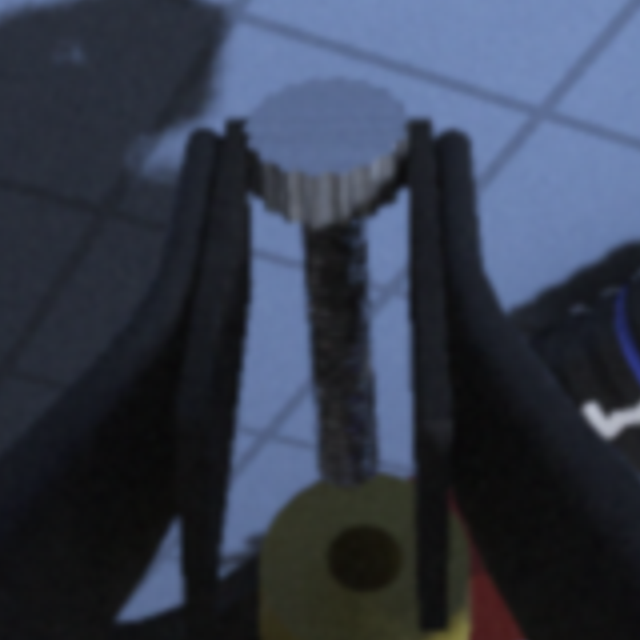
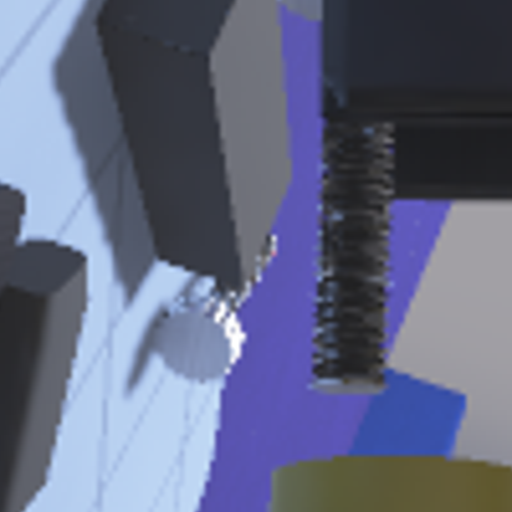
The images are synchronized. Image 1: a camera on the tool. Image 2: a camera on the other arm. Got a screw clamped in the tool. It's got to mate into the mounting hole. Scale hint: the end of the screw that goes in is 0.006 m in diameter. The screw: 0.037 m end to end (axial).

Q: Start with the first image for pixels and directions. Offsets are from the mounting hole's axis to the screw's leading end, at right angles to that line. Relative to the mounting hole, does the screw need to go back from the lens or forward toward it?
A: Forward toward the lens, 4.1 mm.
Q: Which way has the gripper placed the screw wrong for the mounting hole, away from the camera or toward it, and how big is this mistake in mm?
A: Away from the camera, 4.1 mm.
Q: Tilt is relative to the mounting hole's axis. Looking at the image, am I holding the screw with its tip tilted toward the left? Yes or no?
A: No
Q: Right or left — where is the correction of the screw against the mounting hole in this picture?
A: Right
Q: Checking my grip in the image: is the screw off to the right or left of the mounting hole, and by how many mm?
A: Left, 1.5 mm
